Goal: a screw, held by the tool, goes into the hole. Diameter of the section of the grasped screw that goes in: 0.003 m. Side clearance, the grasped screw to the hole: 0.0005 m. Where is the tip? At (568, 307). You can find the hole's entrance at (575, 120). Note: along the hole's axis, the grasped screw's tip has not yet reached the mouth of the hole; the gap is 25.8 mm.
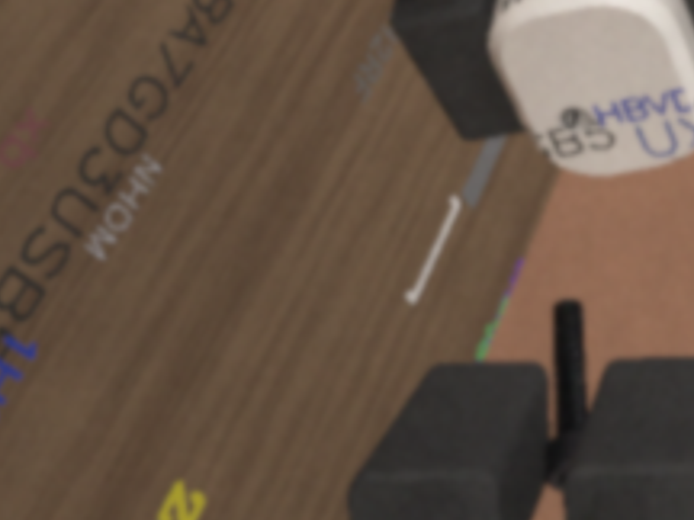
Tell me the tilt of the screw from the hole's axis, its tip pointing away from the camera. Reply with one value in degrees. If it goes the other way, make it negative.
2

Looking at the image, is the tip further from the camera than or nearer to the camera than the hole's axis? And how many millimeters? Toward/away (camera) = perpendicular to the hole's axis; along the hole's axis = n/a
2 mm nearer

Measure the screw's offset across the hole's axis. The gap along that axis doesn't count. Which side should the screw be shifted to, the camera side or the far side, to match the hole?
The far side, 2 mm.

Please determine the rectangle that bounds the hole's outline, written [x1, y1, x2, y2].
[557, 107, 594, 133]

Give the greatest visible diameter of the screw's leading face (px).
32

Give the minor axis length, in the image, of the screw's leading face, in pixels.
21

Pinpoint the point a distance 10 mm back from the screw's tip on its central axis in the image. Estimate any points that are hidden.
(570, 402)

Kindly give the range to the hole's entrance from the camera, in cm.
15.6 cm

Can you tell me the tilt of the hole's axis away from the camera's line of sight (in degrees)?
46

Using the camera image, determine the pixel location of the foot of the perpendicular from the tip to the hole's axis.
(545, 321)

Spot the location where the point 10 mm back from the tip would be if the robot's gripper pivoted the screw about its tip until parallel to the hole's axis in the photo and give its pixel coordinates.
(555, 404)

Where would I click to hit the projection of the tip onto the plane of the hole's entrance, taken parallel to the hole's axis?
(594, 106)

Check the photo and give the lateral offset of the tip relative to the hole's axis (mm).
3
